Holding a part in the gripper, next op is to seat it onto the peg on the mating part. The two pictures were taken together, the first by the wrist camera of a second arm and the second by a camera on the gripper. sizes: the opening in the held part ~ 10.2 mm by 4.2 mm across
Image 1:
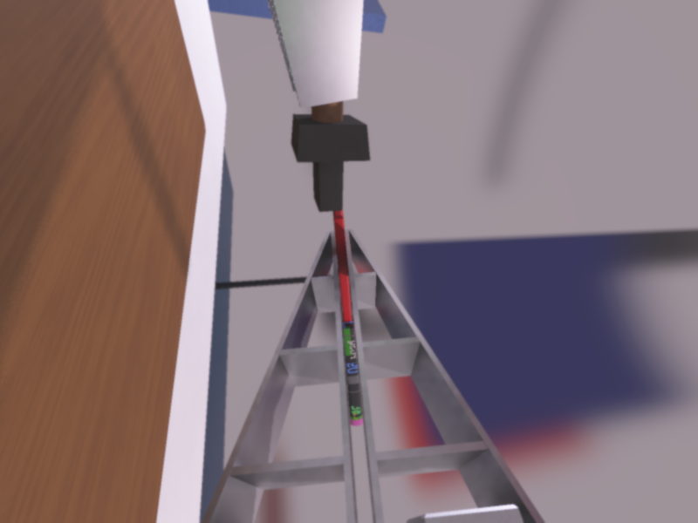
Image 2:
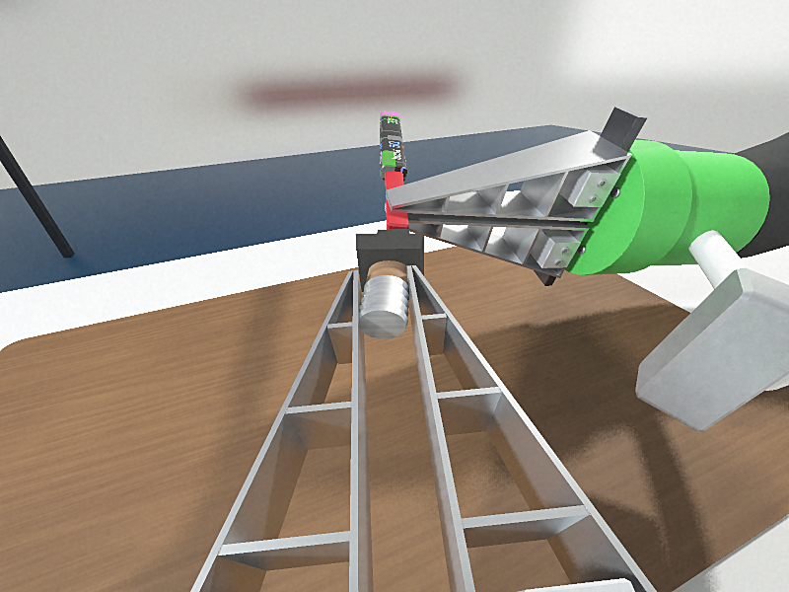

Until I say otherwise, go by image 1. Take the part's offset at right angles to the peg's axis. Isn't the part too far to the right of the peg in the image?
No
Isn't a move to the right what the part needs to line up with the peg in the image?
Yes
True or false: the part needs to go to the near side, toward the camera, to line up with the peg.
True
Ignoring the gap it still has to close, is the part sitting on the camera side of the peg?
No
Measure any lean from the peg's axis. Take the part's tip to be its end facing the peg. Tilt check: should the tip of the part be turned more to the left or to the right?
right
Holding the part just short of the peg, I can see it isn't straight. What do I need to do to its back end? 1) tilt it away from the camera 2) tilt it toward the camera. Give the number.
2
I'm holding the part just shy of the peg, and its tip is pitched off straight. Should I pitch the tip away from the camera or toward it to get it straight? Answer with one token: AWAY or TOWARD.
AWAY
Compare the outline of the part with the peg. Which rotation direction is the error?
Counterclockwise
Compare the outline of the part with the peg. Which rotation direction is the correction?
Clockwise
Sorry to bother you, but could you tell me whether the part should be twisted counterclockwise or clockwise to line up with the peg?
Clockwise
